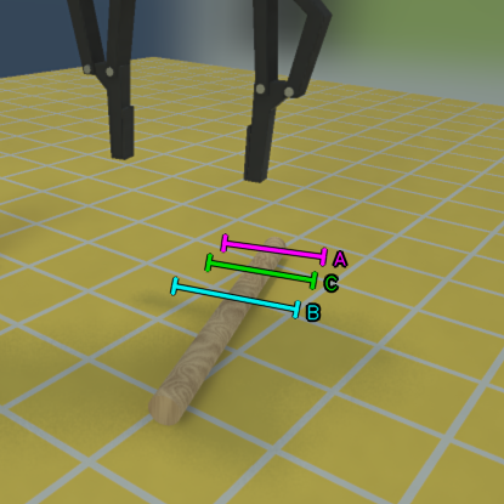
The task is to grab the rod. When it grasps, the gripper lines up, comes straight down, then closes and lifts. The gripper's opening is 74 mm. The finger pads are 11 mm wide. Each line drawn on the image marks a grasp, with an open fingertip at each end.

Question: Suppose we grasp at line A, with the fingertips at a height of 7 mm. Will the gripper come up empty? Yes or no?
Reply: No
